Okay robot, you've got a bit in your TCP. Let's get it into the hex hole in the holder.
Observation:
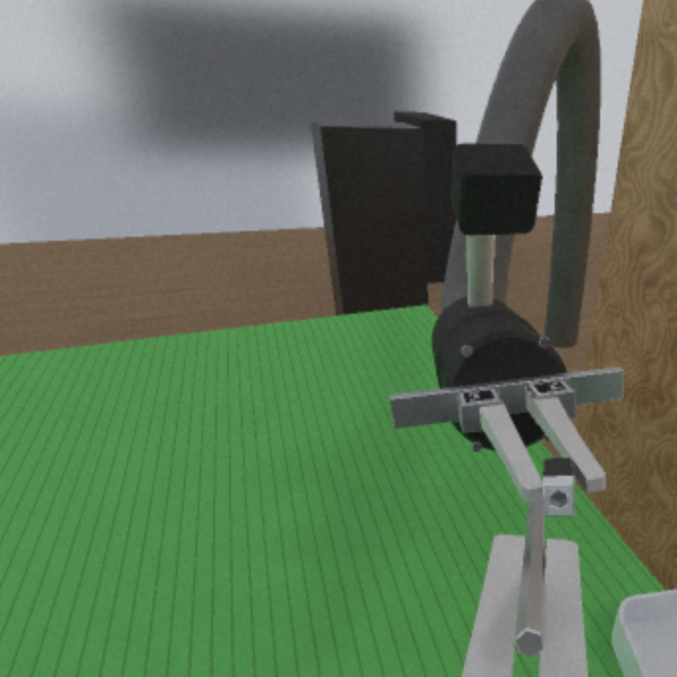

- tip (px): (537, 500)
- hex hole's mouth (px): (558, 500)
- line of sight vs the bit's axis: 17.3°
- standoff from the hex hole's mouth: 0 mm
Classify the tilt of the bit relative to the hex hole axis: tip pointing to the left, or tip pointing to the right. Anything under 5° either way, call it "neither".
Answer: neither
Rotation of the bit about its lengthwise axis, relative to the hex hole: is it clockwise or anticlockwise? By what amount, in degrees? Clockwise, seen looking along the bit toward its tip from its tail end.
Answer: Hard to tell from this view: somewhere between 6.0° clockwise and 24.0° anticlockwise. A closer look or another angle would help.
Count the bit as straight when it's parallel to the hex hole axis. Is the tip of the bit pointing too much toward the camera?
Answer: No
